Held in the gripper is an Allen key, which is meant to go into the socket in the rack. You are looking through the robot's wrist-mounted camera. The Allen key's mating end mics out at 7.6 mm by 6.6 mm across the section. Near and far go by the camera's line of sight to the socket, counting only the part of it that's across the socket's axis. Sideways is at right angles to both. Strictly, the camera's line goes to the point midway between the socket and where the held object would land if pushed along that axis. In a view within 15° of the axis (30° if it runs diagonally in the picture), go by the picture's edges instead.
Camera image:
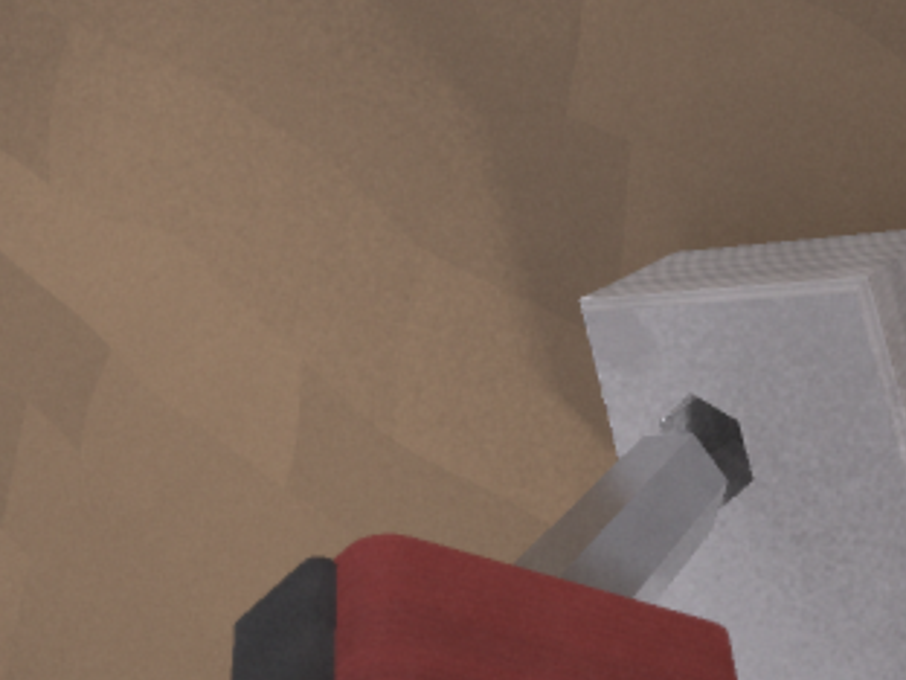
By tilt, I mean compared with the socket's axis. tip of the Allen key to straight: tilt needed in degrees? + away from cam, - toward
-15°
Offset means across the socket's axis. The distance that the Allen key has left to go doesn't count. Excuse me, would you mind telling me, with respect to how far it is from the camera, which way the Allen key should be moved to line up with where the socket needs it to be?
Farther from the camera
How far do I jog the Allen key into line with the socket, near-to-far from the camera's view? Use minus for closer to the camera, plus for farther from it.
+1.9 mm
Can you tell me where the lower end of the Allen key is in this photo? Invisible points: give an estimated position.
(679, 480)
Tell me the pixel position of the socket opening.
(705, 450)
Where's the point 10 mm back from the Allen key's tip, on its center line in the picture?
(634, 530)
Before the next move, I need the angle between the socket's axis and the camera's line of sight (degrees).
39
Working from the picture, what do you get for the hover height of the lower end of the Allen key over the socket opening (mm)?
6.7
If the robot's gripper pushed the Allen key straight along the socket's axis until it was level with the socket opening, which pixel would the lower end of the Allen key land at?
(726, 448)
